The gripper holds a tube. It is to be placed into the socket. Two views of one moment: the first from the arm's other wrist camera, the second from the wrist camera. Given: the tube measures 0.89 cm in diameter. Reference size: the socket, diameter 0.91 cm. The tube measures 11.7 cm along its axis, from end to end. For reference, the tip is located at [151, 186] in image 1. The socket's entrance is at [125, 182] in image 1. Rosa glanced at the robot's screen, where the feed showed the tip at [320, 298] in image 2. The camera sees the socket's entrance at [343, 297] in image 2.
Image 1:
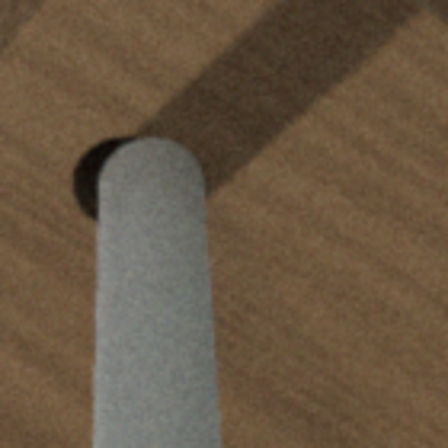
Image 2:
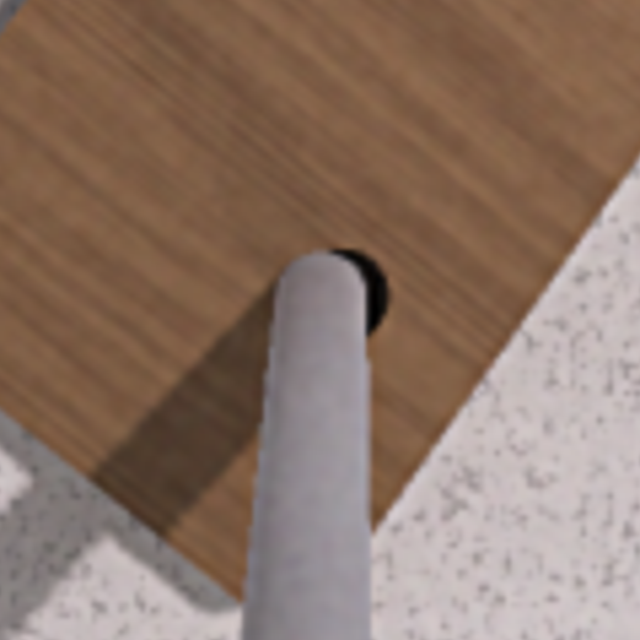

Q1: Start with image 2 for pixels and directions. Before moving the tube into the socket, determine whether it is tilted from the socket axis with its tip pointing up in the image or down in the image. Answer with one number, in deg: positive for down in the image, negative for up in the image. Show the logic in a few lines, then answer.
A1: Tip at [320, 298]
50 mm back along its center line: [311, 508]
If it were straight, that would be at [326, 435]
The difference has a component of 73.4 px down in the image
At about 13.93 px/mm, that's 73.4 / 13.93 = 5.3 mm
Its rear end leans asin(5.3 / 50) = 6° that way, so its tip points up in the image
Final answer: -6
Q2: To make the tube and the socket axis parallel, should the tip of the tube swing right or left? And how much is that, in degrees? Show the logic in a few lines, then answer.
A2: Tip at [320, 298]
50 mm back along its center line: [311, 508]
If it were straight, that would be at [326, 435]
The difference has a component of 14.7 px left
At about 13.07 px/mm, that's 14.7 / 13.07 = 1.1 mm
Its rear end leans asin(1.1 / 50) = 1° that way, so its tip points right
Final answer: 1 degree left
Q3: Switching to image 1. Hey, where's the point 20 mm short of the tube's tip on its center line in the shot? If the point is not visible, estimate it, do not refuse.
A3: [154, 304]
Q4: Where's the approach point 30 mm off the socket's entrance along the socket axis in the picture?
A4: [115, 405]
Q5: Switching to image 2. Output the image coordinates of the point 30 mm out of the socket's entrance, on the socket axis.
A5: [350, 370]
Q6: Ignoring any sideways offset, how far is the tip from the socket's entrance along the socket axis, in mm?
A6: 0.6 mm
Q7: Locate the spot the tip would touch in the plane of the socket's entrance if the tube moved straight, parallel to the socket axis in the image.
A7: [320, 297]
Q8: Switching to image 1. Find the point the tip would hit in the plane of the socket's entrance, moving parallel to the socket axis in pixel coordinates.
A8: [151, 182]
